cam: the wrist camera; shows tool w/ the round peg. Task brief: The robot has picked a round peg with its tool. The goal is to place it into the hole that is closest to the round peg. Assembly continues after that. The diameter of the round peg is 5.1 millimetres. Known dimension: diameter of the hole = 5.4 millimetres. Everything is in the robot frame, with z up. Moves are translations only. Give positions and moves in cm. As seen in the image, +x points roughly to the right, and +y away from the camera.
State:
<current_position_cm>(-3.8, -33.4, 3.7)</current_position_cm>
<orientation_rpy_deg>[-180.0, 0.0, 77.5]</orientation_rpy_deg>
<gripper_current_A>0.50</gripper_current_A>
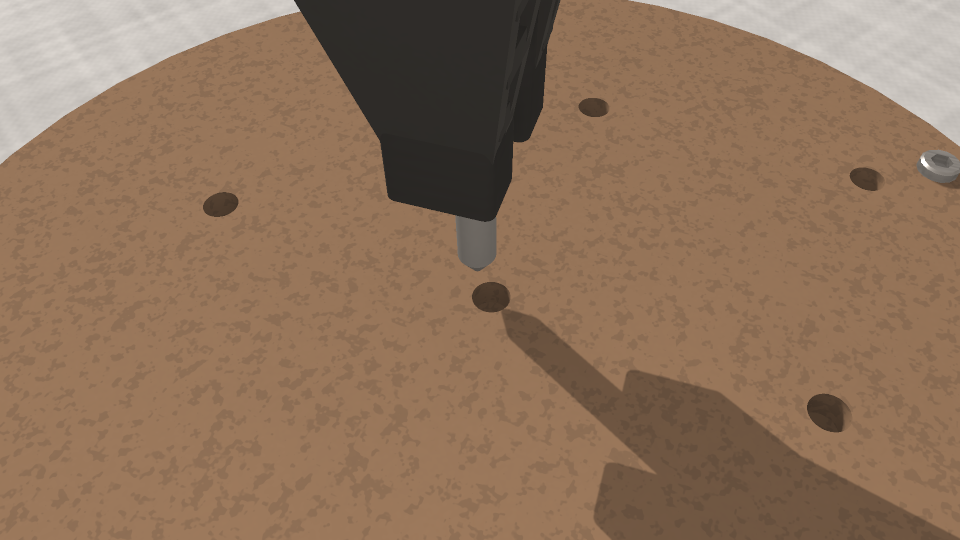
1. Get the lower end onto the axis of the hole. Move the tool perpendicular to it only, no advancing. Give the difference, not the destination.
(0.2, -0.1, 0.0)
